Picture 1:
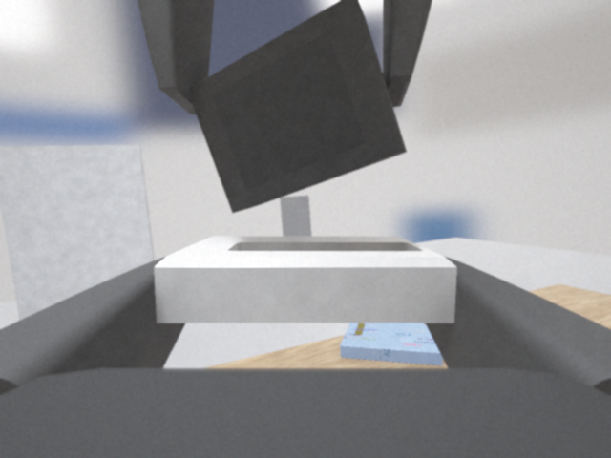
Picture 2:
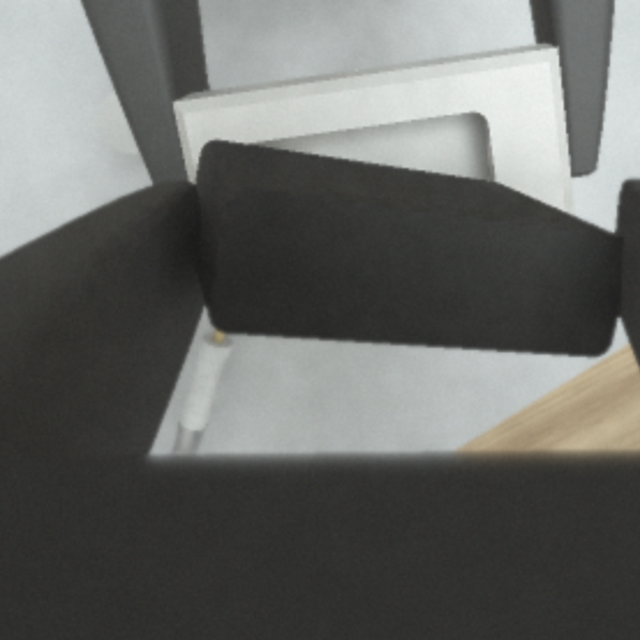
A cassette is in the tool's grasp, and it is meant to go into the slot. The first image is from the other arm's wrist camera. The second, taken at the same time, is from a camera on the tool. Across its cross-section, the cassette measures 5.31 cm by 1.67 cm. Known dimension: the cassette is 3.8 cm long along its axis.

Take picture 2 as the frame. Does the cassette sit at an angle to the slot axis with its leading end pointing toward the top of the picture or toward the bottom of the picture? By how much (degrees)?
Down, 2°
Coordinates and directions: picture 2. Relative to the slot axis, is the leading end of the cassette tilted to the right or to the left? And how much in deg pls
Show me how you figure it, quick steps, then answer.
Leading end at [357, 211]
30 mm back along its center line: [418, 262]
If it were straight, that would be at [342, 274]
The difference has a component of 75.3 px to the right
At about 7.74 px/mm, that's 75.3 / 7.74 = 9.7 mm
Its rear end leans asin(9.7 / 30) = 19° that way, so its leading end points to the left
Final answer: Left, 19°
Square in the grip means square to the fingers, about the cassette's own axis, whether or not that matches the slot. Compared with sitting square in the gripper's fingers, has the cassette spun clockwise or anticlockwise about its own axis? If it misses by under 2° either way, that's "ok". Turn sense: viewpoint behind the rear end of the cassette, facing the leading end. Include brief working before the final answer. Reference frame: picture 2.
Across its leading end, its midline runs from [348, 259] to [366, 162]
Square in the fingers, that would run from [358, 259] to [356, 161]
So it's rolled about 12° clockwise
Final answer: Clockwise
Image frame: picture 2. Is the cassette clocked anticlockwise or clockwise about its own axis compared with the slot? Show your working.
Across its leading end, its midline runs from [348, 259] to [366, 162]
Matched to the slot, that would run from [365, 258] to [349, 162]
So it's rolled about 20° clockwise
Final answer: Clockwise
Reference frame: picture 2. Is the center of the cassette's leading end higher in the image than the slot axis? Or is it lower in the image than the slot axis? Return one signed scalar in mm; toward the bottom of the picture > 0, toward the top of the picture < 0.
1.8
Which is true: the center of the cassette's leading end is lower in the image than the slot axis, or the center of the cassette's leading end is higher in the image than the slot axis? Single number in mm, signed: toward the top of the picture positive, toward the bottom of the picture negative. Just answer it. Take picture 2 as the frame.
-1.8
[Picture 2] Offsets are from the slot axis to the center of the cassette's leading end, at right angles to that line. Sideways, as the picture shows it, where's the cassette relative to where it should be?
Too far right
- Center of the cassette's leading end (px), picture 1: [316, 183]
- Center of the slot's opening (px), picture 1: [323, 246]
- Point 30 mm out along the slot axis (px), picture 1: [324, 142]
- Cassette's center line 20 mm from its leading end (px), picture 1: [293, 118]
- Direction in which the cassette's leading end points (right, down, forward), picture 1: [0.33, 0.94, 0.09]
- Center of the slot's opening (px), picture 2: [350, 175]
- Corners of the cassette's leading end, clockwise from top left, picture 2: [202, 136], [508, 183], [489, 274], [184, 242]
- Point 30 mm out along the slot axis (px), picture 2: [336, 220]
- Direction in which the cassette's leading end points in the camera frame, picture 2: [-0.34, -0.16, 0.93]
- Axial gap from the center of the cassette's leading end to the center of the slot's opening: 18.3 mm
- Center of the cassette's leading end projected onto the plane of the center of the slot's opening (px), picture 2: [363, 184]
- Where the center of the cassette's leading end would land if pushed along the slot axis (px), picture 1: [316, 245]
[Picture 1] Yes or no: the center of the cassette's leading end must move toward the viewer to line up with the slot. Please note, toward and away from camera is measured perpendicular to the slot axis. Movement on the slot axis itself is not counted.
Yes
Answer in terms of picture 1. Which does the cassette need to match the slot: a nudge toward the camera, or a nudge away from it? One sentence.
It needs a nudge toward the camera.
